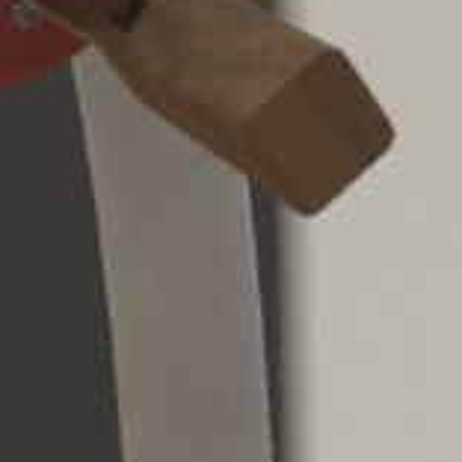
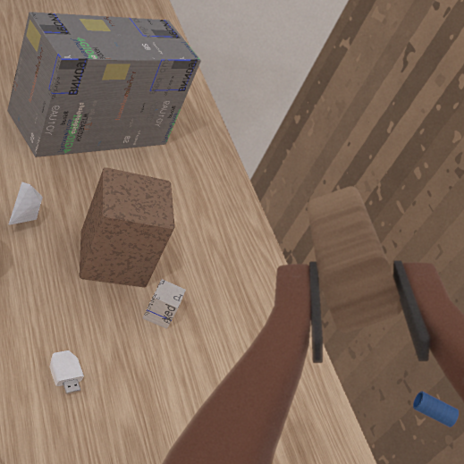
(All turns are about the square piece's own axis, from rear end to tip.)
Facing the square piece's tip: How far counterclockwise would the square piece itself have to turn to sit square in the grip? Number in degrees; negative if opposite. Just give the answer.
19
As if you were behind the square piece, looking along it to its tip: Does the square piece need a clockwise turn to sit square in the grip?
yes
